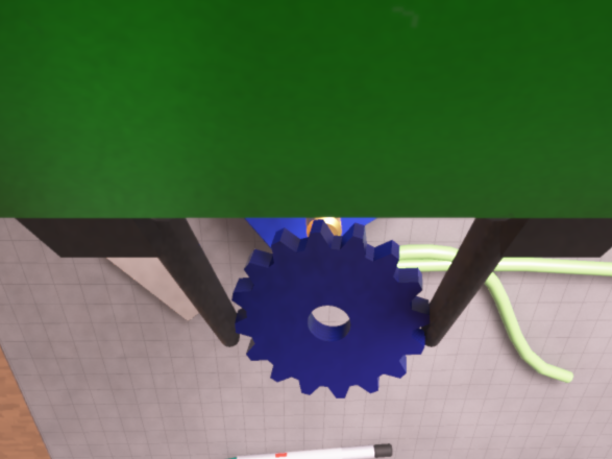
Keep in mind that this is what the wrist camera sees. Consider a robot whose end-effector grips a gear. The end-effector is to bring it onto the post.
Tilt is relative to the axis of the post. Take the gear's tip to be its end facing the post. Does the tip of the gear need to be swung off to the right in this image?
No.
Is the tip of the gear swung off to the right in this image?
Yes.
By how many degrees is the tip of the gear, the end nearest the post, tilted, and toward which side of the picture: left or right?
9° to the right
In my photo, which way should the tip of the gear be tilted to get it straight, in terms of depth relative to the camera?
Toward the camera
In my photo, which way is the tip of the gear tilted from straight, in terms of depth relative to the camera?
Away from the camera
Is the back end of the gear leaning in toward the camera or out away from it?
toward
